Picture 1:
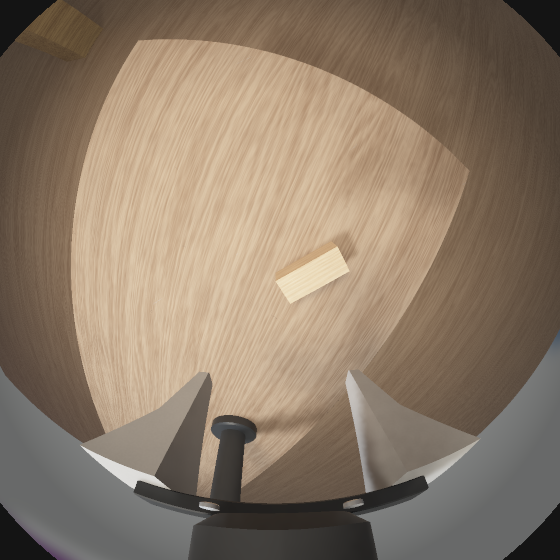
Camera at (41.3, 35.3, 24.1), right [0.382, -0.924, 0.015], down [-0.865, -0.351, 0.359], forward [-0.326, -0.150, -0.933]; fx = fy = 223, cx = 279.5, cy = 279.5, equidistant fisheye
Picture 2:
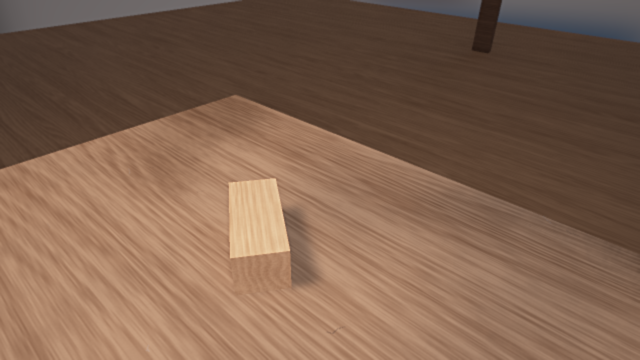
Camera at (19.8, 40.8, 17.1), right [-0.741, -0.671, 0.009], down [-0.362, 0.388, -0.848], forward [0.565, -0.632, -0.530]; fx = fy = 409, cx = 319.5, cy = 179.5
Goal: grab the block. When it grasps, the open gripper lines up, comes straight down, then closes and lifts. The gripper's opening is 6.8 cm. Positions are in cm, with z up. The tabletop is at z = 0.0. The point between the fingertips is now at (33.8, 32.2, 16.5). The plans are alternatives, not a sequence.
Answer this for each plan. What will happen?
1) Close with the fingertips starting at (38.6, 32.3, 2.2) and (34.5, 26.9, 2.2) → It's held firmly, and lifts cleanly.
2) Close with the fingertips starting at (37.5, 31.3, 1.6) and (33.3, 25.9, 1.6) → It's held firmly, and lifts cleanly.
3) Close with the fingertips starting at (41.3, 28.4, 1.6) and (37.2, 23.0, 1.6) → The fingers miss it, and close on air.
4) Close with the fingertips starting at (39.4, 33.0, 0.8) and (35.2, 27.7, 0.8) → A finger hits the block on the way in.
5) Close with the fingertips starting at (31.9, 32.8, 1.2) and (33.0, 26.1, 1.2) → It slips out as the fingers close.
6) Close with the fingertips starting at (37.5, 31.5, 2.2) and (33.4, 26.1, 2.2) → It's held firmly, and lifts cleanly.
